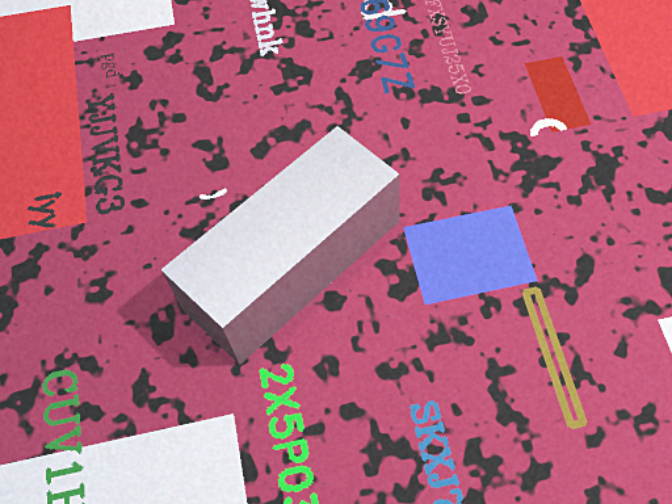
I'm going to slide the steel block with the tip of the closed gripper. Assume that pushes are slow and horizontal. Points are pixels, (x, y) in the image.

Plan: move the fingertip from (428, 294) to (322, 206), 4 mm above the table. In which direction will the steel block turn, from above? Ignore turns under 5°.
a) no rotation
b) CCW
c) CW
b
